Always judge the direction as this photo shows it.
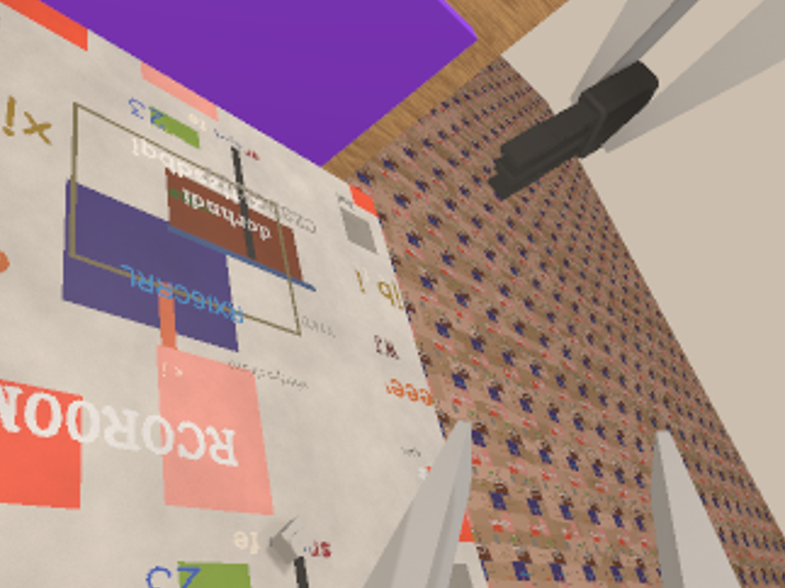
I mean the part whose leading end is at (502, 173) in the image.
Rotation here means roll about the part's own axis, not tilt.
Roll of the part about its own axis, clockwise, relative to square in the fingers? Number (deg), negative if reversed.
-12.8
